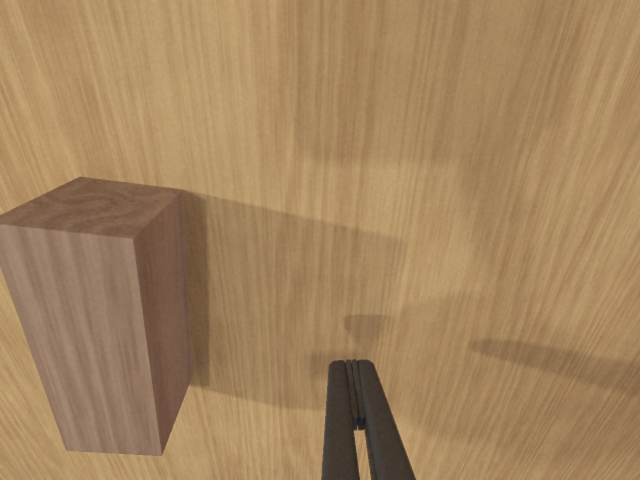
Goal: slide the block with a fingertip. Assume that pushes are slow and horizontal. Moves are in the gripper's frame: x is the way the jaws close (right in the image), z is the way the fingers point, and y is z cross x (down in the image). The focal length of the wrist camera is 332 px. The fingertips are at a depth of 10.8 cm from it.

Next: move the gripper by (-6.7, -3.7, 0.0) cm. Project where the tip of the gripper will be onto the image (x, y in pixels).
(108, 275)

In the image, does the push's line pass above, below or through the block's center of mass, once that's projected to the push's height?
Above it

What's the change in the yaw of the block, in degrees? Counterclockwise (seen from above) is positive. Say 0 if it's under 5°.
23

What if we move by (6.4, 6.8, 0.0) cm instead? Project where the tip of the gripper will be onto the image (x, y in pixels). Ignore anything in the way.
(497, 474)
